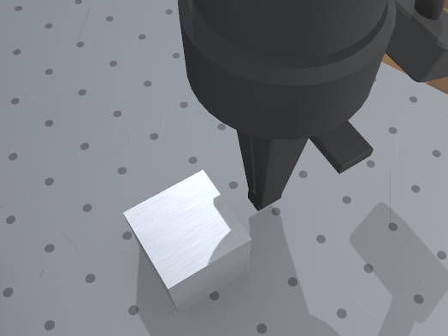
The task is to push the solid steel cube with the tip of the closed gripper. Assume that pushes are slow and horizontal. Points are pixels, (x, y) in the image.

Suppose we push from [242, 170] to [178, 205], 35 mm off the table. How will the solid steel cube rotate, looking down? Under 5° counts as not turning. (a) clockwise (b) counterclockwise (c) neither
b
